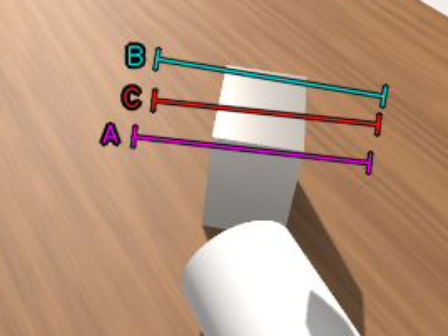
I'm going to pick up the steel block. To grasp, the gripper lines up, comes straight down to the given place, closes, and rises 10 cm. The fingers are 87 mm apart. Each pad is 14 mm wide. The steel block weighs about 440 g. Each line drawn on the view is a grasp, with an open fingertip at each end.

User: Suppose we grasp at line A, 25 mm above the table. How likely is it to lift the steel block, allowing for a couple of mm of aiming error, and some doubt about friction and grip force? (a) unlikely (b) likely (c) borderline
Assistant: b
